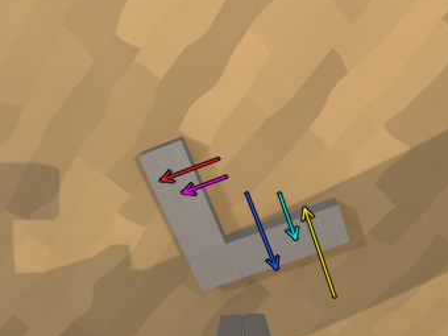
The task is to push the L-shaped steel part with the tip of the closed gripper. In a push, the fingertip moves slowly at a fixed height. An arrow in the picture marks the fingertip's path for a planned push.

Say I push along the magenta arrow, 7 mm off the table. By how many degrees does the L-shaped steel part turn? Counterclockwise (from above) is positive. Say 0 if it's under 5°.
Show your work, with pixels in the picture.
The push goes from (226, 176) to (183, 192).
In the picture, it goes mostly left.
The center of mass is at (234, 226).
The push's line passes above the center of mass.
Pushing left, above the center of mass, turns it counterclockwise.
Answer: 18
